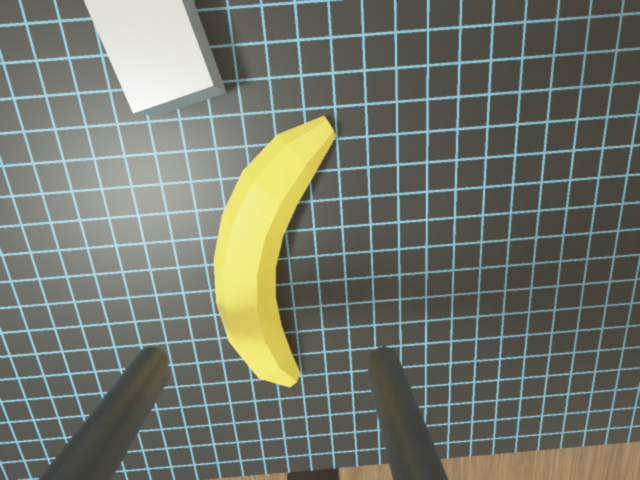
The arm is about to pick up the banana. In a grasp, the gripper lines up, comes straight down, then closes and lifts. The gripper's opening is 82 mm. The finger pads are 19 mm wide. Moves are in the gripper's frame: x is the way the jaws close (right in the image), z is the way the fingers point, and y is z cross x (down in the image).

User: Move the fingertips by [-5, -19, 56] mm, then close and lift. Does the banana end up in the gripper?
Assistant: Yes

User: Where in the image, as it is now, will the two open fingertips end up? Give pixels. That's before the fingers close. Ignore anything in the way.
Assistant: [195, 273] and [344, 274]

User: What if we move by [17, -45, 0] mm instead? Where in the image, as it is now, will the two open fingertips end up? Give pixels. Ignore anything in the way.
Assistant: [202, 263] and [416, 264]

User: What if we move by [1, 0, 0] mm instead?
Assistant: [170, 366] and [368, 365]

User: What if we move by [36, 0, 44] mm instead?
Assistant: [268, 314] and [420, 315]

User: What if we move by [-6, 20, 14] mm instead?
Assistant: [172, 385] and [348, 384]

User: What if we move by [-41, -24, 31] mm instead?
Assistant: [101, 283] and [275, 283]

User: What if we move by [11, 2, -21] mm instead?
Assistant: [177, 406] and [405, 405]

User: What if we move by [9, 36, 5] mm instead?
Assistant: [201, 428] and [381, 426]
